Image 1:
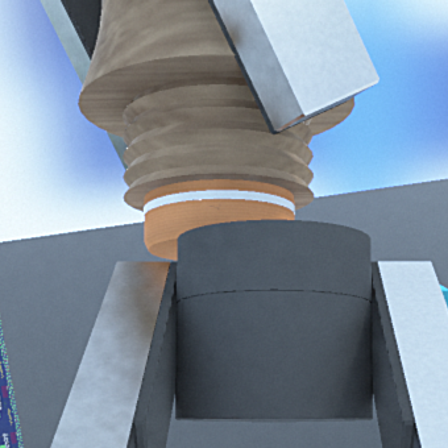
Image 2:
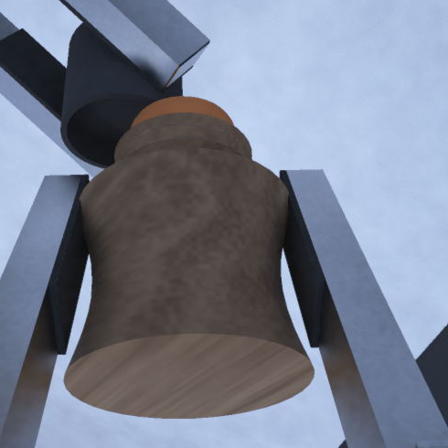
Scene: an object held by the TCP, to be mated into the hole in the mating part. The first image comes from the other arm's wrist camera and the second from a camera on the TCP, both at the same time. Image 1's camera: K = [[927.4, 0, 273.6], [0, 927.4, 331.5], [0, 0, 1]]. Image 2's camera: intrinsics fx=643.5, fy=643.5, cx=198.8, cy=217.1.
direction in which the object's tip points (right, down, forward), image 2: [-0.04, -0.84, 0.55]
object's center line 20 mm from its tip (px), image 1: [217, 117]
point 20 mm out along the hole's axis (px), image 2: [119, 214]
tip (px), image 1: [220, 250]
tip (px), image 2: [182, 131]
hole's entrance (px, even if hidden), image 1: [274, 241]

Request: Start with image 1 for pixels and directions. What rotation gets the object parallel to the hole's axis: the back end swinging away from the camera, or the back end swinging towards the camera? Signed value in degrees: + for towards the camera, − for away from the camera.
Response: 0
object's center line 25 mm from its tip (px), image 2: [185, 232]

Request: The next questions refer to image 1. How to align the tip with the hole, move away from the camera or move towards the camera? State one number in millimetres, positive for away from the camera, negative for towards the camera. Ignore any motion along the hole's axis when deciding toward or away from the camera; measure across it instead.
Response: -11

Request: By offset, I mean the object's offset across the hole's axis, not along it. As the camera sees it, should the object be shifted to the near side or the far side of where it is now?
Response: the near side
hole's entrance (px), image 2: [122, 135]
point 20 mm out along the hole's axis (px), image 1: [274, 98]
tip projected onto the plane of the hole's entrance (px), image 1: [220, 256]
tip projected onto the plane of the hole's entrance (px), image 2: [182, 127]

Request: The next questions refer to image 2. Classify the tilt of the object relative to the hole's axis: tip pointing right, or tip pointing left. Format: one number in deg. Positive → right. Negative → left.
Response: 0
